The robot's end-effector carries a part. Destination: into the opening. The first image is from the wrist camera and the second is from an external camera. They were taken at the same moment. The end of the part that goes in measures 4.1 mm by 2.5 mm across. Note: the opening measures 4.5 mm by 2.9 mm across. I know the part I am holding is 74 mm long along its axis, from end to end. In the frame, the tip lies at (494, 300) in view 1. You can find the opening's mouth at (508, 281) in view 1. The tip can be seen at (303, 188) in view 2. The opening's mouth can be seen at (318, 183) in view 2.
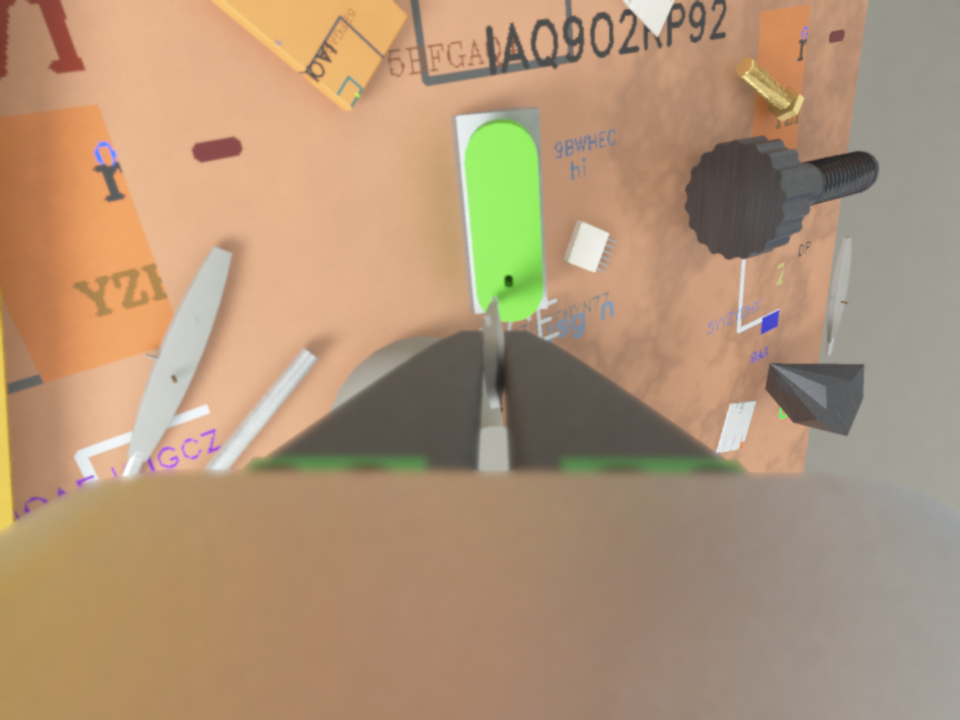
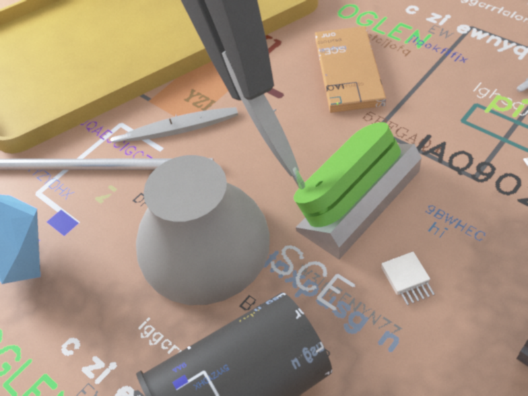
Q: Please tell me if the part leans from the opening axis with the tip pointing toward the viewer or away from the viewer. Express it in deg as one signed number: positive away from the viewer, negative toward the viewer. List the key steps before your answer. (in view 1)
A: Tip at (494, 300)
50 mm back along its center line: (493, 358)
If it were straight, that would be at (494, 366)
The difference has a component of 8.7 px toward the viewer
At about 3.46 px/mm, that's 8.7 / 3.46 = 2.5 mm
Its tail end leans asin(2.5 / 50) = 3° that way, so its tip points away from the viewer
So: 3
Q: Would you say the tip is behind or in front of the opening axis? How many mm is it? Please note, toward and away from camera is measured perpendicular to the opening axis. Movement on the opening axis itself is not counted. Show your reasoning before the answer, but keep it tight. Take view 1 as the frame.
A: View 1: tip at (494, 300), opening at (508, 281)
View 2: tip at (303, 188), opening at (318, 183)
Let g be the gap along the axis, d the offset away from view 1's camera, and s the offset to the right in view 1
s ≈ -4.7 mm
In view 1 it looks 6.0 mm out along the axis: 0.32 g + 0.95 d + 0.03 s = 6.0
In view 2 it looks 2.0 mm out along the axis: 0.91 g - 0.19 d - 0.37 s = 2.0
Solving: g = 1.5 mm, d = 5.9 mm
So: 5.9 mm behind
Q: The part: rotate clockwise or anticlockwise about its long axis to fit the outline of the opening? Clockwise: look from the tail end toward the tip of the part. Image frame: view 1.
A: clockwise
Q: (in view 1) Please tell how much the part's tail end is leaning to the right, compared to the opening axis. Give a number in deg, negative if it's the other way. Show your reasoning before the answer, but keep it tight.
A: Tip at (494, 300)
50 mm back along its center line: (493, 358)
If it were straight, that would be at (494, 366)
The difference has a component of 0.2 px to the left
At about 3.84 px/mm, that's 0.2 / 3.84 = 0.1 mm
Its tail end leans asin(0.1 / 50) = 0° that way
So: 0
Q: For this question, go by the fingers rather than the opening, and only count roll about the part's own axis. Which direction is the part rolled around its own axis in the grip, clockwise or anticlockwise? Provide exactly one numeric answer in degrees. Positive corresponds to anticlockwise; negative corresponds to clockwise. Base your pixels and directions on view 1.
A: 13
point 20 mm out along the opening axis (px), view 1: (509, 302)
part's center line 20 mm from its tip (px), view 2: (283, 153)
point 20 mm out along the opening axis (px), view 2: (298, 149)
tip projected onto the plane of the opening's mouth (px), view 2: (304, 190)
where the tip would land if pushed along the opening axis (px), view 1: (494, 298)
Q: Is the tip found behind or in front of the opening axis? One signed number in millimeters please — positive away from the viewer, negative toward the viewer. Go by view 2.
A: 1.5
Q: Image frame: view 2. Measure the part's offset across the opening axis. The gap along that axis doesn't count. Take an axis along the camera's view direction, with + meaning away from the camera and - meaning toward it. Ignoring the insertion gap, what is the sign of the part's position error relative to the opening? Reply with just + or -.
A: +
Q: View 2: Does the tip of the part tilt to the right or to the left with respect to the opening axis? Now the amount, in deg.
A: 3 deg left
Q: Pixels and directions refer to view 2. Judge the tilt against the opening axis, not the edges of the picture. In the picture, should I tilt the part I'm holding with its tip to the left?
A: No
